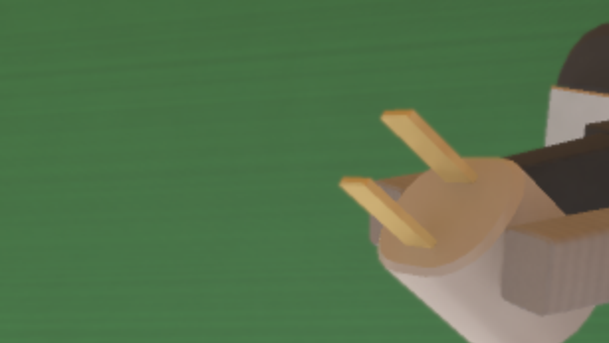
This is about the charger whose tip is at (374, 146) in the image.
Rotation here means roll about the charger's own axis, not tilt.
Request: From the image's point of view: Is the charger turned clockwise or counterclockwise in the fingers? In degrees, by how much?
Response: 10.2° counterclockwise
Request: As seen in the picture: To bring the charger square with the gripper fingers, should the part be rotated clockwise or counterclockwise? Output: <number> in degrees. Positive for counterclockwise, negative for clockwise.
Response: -10.2
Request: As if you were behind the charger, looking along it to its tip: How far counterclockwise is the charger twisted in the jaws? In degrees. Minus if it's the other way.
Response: -10.2
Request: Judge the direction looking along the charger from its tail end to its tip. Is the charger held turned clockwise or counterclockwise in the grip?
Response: Clockwise
